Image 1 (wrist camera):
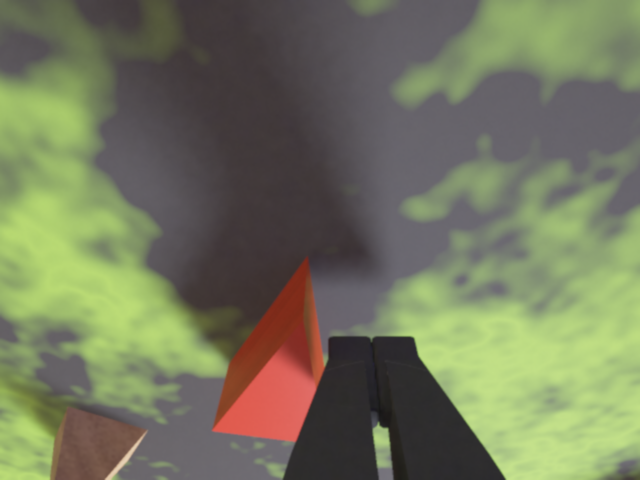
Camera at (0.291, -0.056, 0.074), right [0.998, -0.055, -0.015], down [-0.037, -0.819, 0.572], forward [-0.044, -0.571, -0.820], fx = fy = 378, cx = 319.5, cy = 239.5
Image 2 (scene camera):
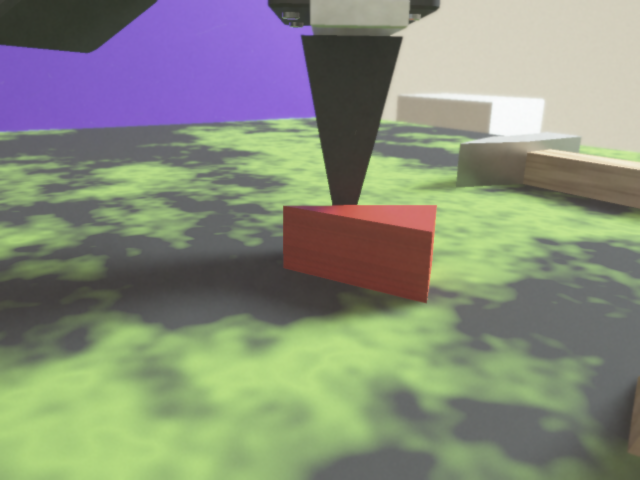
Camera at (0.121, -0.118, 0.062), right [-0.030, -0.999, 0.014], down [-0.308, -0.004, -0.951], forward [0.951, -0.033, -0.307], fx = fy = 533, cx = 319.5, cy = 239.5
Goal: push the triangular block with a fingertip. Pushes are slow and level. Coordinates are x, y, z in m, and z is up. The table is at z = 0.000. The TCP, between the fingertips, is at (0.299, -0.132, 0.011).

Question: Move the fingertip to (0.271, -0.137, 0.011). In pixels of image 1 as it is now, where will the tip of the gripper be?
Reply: (264, 361)

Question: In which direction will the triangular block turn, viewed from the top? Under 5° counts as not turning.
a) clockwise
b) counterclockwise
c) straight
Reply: b
